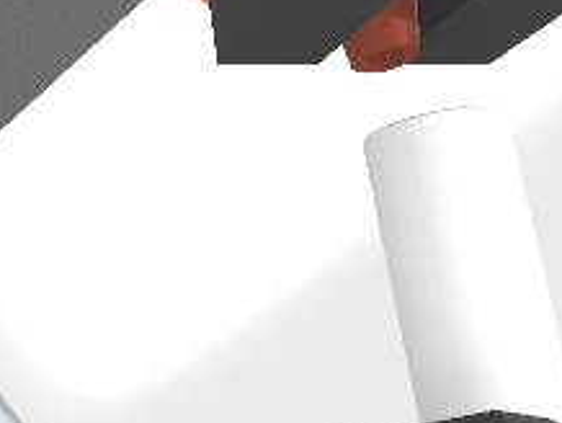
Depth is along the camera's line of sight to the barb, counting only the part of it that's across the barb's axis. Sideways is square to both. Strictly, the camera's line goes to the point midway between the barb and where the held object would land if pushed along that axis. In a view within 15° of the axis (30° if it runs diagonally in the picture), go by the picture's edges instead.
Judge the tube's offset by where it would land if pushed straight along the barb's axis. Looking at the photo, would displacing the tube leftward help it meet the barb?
Yes
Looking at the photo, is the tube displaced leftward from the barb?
No
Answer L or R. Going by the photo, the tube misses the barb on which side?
R
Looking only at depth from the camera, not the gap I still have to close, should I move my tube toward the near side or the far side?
Toward the near side.
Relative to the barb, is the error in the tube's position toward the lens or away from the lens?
Away from the lens
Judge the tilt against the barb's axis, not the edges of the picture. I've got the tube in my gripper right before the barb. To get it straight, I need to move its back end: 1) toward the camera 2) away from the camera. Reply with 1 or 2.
1
